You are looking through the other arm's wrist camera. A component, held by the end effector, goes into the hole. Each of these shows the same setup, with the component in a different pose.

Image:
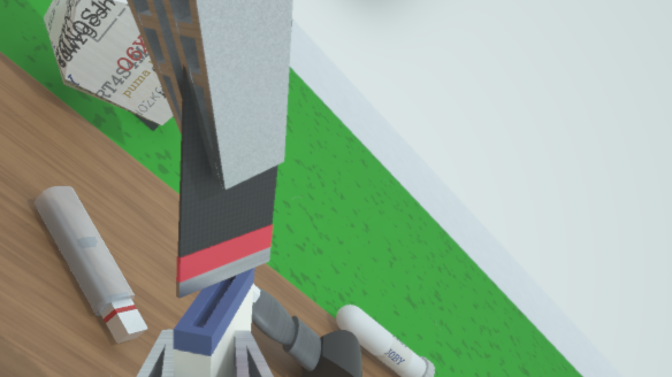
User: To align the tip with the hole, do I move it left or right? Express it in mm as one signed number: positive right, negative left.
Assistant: -2
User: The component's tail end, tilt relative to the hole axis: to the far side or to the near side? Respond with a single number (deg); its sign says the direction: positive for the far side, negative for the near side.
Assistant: -2
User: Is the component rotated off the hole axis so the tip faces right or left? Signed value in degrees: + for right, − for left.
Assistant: -1
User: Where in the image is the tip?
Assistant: (225, 277)

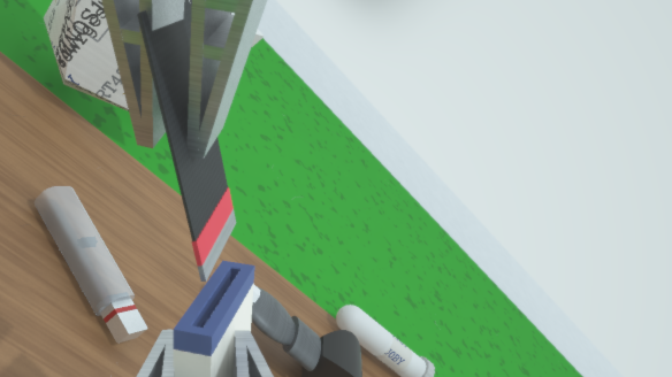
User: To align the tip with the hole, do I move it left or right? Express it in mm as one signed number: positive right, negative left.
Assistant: 0
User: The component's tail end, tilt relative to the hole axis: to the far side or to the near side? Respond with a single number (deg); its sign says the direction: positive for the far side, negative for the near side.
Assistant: -2
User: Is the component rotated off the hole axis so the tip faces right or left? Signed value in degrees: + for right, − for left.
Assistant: 13
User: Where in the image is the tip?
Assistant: (220, 250)

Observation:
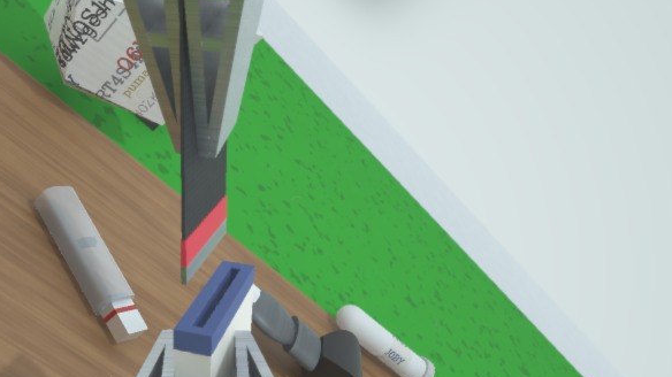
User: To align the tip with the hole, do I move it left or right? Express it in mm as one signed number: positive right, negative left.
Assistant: 3
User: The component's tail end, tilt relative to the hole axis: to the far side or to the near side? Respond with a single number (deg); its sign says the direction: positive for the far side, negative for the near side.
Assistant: 0
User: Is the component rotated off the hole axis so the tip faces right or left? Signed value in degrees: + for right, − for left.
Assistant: 1
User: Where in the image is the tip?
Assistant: (205, 256)

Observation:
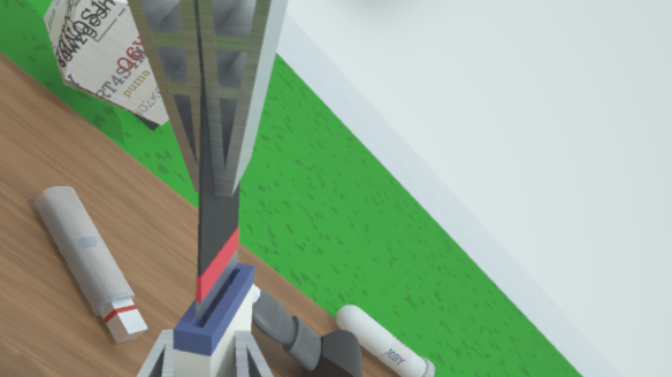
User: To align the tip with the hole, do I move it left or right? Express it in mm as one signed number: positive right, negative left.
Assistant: 0
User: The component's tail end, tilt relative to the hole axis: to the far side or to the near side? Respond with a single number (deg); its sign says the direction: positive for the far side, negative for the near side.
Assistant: 0
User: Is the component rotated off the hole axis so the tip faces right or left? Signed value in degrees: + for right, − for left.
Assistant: 0
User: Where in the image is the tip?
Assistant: (218, 288)

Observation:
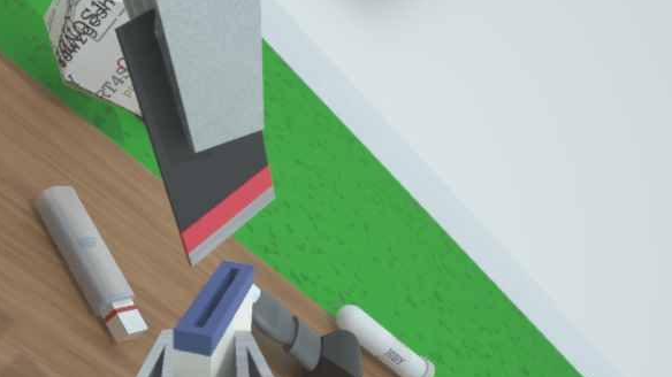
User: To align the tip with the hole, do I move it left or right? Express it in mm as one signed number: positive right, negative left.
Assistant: -3
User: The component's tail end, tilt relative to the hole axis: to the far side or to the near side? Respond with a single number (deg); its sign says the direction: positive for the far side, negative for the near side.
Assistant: -16
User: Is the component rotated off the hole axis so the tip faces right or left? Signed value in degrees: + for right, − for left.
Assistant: 13
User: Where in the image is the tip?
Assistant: (233, 230)

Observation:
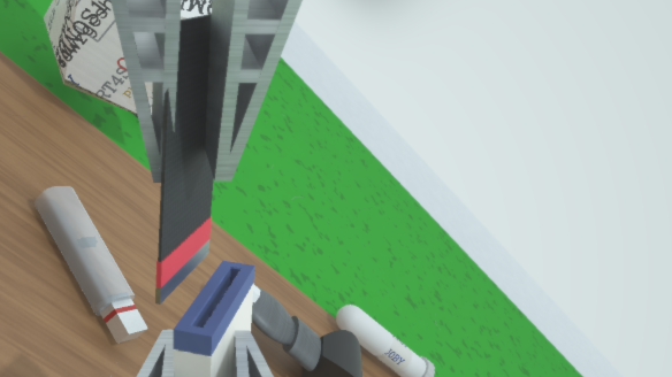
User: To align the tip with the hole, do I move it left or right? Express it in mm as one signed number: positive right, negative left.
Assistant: 8
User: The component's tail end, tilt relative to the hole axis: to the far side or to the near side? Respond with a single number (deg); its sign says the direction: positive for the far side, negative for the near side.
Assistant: 0
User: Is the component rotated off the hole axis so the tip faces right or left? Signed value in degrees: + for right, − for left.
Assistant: -2
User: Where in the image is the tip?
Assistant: (184, 276)

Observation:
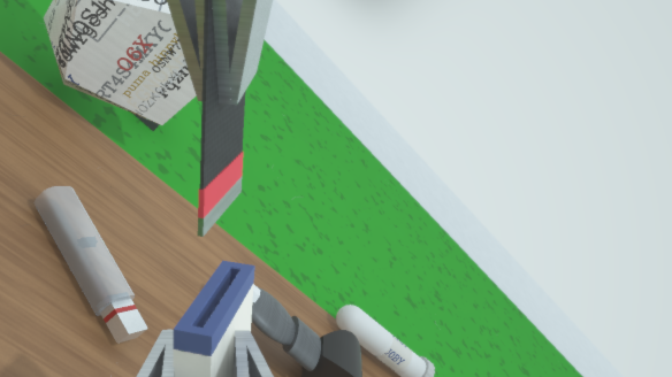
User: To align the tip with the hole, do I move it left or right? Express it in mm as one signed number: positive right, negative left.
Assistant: 0
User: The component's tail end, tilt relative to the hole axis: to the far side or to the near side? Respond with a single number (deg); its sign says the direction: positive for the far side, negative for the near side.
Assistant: 0
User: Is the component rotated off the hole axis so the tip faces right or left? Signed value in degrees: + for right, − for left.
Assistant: 0
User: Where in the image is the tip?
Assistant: (221, 212)

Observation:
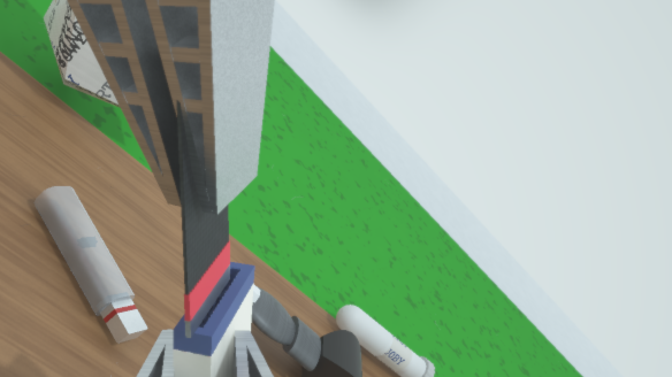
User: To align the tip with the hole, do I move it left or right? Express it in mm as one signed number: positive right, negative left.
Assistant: 2
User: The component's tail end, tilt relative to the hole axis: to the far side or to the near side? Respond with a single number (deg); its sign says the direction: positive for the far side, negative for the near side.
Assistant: 1
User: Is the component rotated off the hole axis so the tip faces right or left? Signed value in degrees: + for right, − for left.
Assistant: 3
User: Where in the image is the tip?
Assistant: (209, 305)
